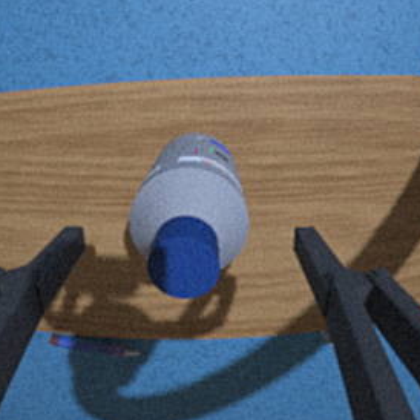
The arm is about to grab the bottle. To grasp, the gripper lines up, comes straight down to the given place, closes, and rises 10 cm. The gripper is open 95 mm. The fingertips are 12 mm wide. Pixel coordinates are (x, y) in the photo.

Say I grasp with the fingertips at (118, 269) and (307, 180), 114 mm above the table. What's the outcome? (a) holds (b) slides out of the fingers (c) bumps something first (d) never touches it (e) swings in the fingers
a
